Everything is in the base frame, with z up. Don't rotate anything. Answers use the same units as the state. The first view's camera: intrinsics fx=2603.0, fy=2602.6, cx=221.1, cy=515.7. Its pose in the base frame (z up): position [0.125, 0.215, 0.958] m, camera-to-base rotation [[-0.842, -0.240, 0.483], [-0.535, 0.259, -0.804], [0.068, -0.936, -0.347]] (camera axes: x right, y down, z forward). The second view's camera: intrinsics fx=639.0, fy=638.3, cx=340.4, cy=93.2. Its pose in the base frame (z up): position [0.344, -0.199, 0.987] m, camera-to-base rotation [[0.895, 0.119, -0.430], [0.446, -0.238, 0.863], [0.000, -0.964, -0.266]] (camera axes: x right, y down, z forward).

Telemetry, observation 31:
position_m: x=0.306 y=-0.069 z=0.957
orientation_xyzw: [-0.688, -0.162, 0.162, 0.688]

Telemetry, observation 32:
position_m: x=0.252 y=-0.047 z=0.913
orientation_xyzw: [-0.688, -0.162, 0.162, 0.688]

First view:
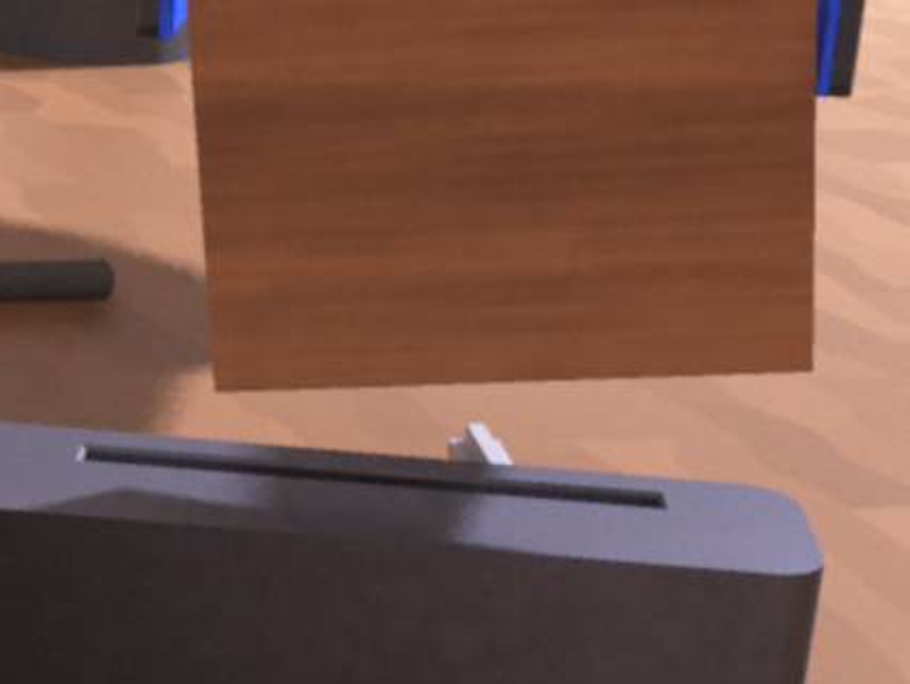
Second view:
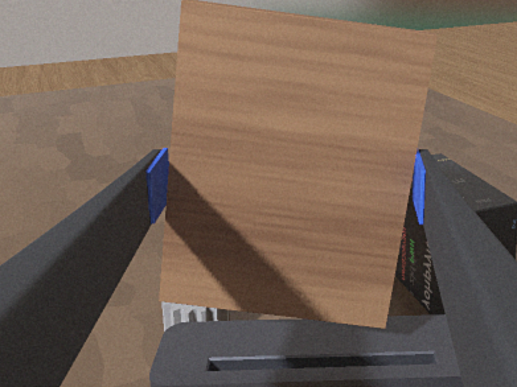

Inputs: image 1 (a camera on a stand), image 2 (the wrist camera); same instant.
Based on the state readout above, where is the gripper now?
x=0.252 y=-0.047 z=0.913
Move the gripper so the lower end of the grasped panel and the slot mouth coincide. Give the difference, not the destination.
x=0.015 y=0.004 z=-0.015
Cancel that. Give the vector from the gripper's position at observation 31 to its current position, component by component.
x=-0.054 y=0.022 z=-0.044
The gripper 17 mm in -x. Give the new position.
x=0.235 y=-0.047 z=0.913
